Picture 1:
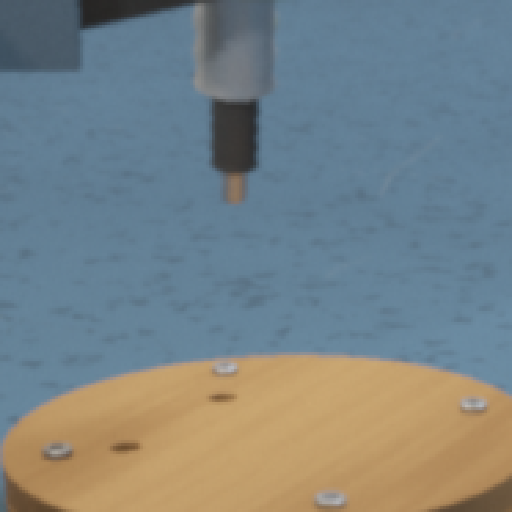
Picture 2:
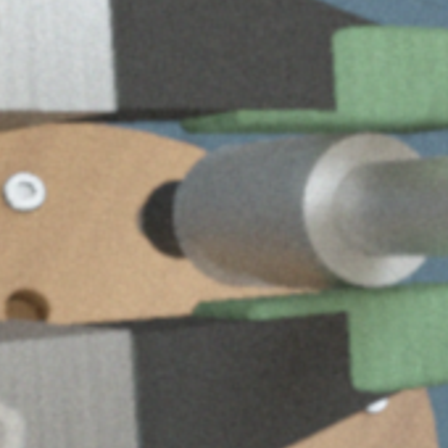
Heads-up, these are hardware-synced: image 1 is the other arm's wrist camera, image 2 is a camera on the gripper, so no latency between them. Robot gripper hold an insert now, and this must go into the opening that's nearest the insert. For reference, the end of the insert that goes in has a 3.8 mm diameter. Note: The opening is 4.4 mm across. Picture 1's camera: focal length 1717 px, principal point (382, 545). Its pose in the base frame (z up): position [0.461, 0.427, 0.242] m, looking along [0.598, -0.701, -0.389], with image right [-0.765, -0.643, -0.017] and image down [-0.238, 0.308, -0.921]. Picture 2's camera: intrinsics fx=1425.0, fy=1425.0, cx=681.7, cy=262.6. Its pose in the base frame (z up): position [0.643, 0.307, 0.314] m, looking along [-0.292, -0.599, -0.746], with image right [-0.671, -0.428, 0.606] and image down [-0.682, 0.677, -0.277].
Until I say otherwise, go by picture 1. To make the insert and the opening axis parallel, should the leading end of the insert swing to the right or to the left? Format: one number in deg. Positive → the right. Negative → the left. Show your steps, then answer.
Leading end at (234, 197)
20 mm back along its center line: (235, 67)
If it were straight, that would be at (226, 56)
The difference has a component of 7.6 px to the right
At about 7.12 px/mm, that's 7.6 / 7.12 = 1.1 mm
Its rear end leans asin(1.1 / 20) = 3° that way, so its leading end points to the left
Answer: 3
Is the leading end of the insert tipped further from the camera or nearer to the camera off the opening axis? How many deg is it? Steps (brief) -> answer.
If it were straight, the insert would be seen about 79° from end-on
It's seen about 62° from end-on
Its rear end leans 79 - 62 = 17° nearer to the camera, so its leading end points further from the camera
Answer: Further, 17°
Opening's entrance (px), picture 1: (222, 397)
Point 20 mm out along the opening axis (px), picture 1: (215, 268)
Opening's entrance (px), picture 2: (27, 308)
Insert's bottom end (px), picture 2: (155, 220)
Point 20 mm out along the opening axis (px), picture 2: (83, 254)
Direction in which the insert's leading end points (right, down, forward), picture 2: [-0.67, 0.00, 0.74]
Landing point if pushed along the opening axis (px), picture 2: (60, 306)
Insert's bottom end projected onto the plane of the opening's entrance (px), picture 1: (244, 395)
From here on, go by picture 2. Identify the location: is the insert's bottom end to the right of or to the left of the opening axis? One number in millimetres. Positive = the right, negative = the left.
3.1
